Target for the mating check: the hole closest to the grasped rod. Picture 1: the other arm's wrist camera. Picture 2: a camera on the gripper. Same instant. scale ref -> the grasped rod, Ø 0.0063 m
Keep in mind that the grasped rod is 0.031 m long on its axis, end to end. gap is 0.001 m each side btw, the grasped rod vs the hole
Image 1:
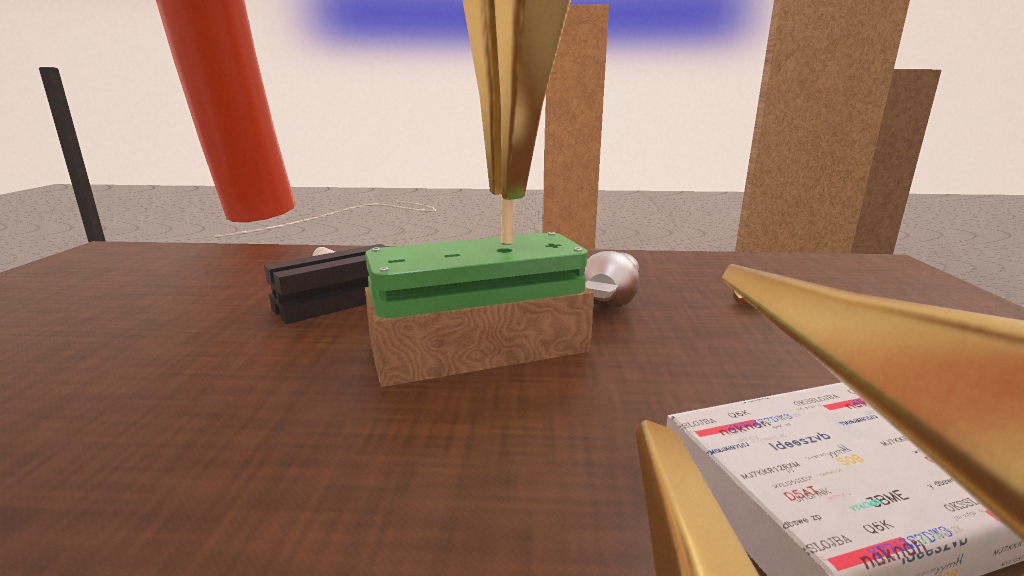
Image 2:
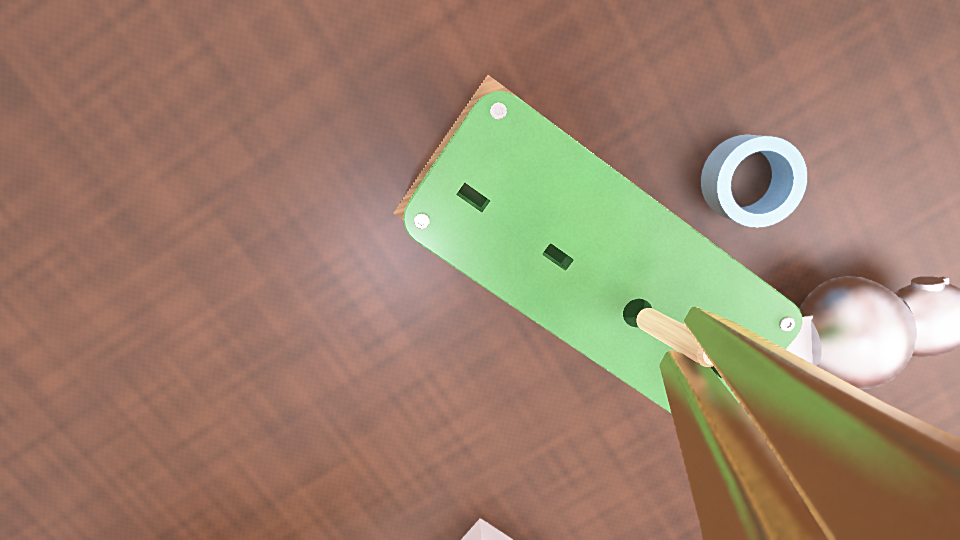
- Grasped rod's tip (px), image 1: (506, 244)
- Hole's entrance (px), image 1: (504, 250)
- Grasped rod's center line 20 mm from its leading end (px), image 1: (507, 205)
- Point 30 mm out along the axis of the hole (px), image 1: (504, 192)
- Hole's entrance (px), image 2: (637, 313)
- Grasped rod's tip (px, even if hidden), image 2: (645, 318)
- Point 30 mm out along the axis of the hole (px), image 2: (675, 357)
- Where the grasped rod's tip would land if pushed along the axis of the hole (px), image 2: (642, 314)
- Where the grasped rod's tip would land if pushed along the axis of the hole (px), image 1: (506, 250)
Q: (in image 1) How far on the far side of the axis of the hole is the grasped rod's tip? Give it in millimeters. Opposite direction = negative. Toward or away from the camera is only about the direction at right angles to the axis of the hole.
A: +0.8
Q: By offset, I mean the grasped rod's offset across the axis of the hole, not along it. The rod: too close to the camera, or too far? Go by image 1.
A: Too far
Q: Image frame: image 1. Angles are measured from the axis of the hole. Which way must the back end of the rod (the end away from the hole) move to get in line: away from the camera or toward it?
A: Toward it
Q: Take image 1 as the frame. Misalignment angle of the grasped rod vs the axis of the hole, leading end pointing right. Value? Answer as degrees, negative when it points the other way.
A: -2
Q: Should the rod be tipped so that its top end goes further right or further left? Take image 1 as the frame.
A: left
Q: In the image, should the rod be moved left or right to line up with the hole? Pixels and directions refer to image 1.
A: Left
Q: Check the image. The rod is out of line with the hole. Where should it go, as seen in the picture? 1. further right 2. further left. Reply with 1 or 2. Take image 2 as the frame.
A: 2
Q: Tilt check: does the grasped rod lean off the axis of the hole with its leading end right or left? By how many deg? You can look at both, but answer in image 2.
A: Left, 9 deg
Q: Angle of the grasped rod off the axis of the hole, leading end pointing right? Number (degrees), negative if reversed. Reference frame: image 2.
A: -9
